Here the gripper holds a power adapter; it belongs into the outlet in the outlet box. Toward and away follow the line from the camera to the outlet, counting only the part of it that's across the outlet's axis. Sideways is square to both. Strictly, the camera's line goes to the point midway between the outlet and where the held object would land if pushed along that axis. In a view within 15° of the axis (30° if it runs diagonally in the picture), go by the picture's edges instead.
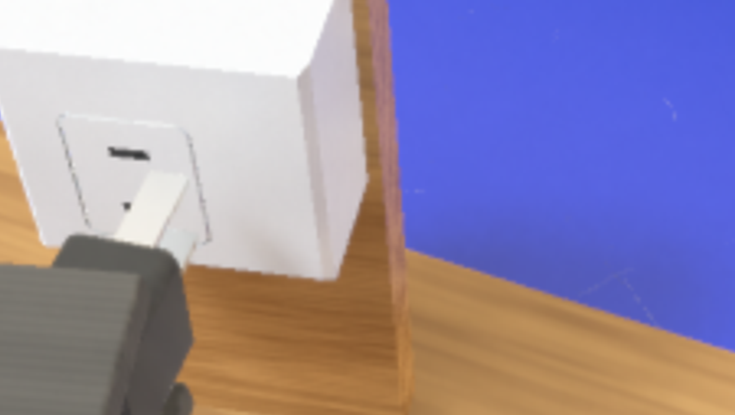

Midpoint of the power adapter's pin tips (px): [176, 204]
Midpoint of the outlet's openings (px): [136, 182]
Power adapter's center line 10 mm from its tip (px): [153, 248]
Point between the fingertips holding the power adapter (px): [97, 335]
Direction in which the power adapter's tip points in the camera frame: [0.25, -0.71, 0.65]
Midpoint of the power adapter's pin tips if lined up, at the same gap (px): [121, 214]
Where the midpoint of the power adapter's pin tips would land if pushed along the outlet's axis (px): [190, 171]
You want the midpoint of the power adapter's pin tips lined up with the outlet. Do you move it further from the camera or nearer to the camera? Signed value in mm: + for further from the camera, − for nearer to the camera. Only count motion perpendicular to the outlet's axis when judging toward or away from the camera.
7.9
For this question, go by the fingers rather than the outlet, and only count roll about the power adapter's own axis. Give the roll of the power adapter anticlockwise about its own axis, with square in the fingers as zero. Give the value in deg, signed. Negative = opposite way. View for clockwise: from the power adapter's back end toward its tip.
-0.7
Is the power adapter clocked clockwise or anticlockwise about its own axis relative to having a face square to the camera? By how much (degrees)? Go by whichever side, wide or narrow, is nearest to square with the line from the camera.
Anticlockwise, 25.8°
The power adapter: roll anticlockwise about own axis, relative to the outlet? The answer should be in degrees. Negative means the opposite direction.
-1.6
